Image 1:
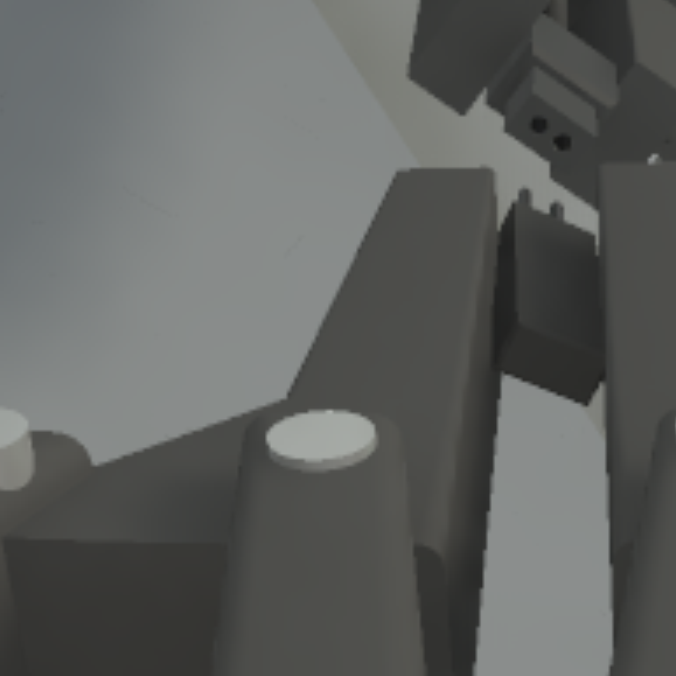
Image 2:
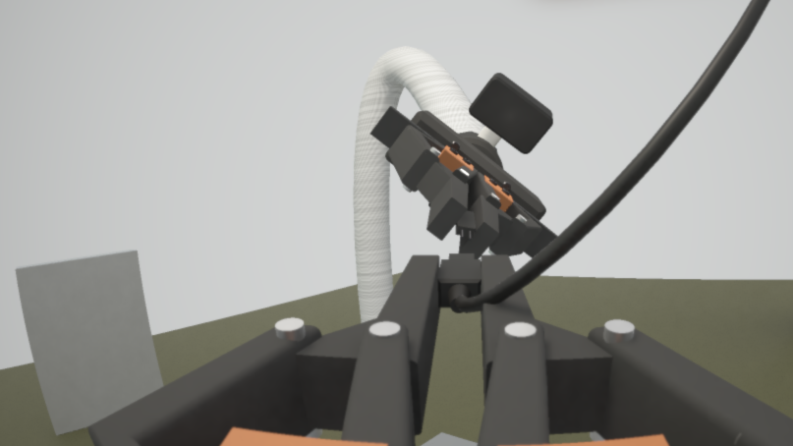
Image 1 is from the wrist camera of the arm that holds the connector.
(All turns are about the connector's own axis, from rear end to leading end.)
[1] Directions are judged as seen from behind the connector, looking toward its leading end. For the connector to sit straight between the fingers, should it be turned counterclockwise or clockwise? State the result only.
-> Counterclockwise

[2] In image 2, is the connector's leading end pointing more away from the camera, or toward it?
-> Toward
